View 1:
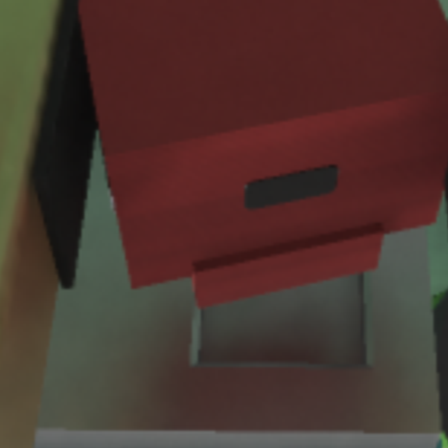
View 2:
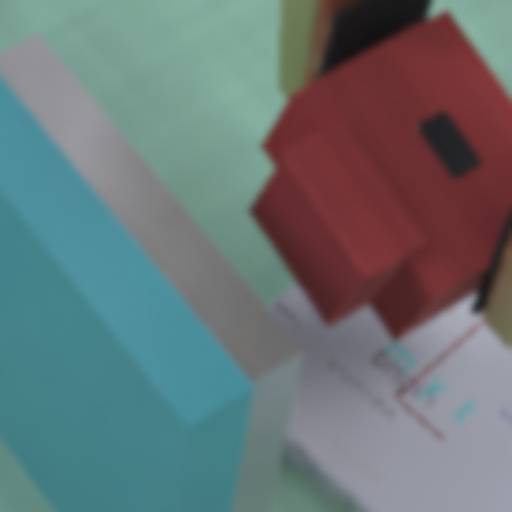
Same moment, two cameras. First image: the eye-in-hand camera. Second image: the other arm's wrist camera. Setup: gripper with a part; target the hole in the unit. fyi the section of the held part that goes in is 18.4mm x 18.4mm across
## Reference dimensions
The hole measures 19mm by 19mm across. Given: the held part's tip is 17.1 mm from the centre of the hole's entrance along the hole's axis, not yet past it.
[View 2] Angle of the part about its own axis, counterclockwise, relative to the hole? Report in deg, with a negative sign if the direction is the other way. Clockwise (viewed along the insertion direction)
14.3
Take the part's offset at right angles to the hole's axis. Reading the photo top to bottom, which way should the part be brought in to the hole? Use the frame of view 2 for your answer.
Toward the bottom
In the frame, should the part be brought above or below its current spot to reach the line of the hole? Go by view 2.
Below
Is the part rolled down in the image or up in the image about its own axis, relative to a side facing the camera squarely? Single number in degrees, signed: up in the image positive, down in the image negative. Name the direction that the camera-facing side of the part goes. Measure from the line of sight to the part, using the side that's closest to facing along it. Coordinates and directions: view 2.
10.6
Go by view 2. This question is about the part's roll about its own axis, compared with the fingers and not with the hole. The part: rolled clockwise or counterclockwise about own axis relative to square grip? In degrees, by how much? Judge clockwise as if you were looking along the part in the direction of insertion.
14.3 degrees counterclockwise
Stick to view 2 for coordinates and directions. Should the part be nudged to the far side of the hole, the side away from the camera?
No
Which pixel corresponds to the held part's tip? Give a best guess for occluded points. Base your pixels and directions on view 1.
[267, 213]
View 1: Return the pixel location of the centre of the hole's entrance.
[283, 282]
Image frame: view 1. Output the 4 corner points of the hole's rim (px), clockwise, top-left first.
[206, 209], [361, 211], [367, 361], [197, 359]
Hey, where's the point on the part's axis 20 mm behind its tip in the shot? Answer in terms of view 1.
[269, 109]
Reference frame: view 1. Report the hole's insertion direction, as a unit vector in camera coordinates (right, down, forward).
[-0.04, 0.60, 0.80]
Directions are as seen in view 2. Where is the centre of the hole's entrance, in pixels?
[199, 321]
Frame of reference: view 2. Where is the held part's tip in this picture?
[303, 242]
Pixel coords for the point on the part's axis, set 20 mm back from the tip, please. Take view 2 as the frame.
[431, 169]
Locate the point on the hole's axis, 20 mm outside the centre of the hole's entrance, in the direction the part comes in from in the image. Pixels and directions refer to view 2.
[333, 243]
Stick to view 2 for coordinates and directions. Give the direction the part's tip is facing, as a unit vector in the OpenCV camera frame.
[-0.81, 0.45, -0.37]
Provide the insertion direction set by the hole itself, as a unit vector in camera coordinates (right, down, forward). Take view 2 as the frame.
[-0.81, 0.45, -0.37]
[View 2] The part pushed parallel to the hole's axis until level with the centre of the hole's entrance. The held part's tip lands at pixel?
[189, 308]
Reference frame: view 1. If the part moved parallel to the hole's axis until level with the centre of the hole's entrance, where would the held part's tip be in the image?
[265, 282]
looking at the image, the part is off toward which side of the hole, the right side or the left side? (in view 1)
the left side
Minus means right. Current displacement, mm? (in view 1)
2 mm
